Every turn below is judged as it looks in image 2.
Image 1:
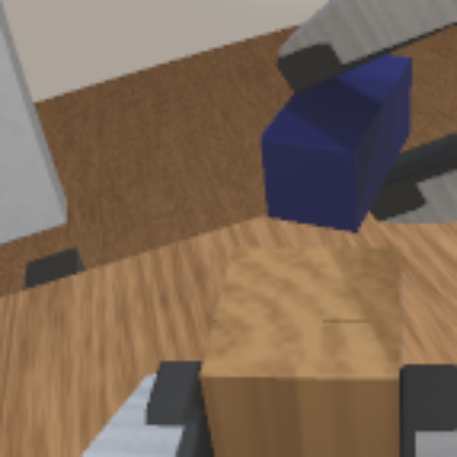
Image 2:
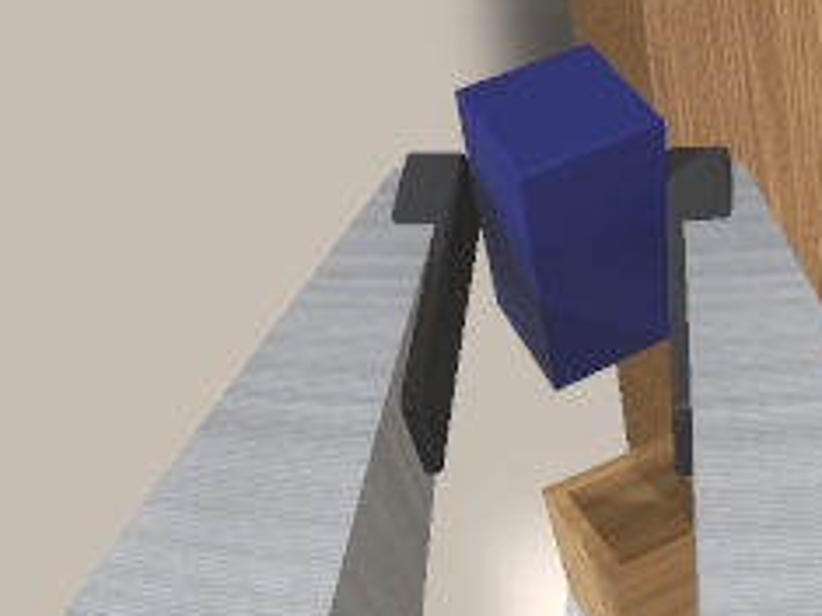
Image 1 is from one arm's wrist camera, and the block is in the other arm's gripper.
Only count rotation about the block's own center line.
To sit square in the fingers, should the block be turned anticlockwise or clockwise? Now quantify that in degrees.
clockwise, 31°

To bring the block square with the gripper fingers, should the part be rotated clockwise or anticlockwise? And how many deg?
clockwise, 31°
